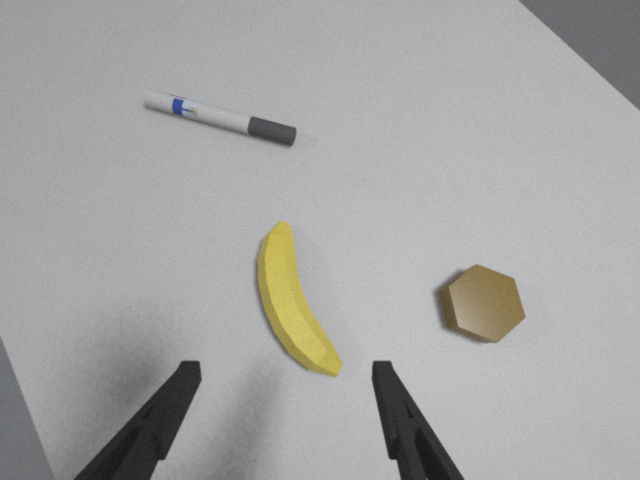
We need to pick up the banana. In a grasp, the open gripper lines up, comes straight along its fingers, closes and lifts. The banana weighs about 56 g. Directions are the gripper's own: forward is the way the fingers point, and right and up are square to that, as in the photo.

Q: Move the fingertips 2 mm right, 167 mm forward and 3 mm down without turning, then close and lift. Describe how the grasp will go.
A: A finger hits the banana on the way in.

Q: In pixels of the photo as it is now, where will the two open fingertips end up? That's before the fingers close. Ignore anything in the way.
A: (270, 235) and (342, 235)

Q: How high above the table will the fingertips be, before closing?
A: 16 mm

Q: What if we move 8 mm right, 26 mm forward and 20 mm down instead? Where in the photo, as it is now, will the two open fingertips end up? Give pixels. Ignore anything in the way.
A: (244, 369) and (378, 369)

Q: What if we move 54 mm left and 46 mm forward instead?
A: (114, 306) and (240, 306)
